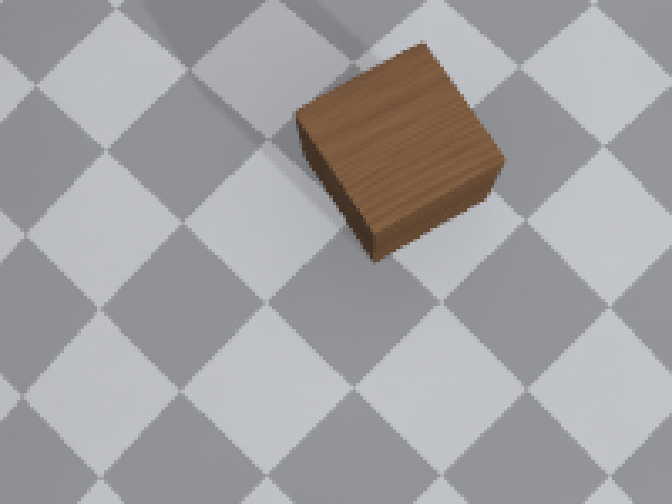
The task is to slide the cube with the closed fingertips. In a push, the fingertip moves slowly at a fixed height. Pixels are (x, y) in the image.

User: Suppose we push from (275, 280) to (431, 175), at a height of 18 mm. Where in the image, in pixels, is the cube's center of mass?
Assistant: (397, 157)

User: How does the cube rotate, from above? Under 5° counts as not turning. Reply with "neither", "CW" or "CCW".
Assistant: CCW
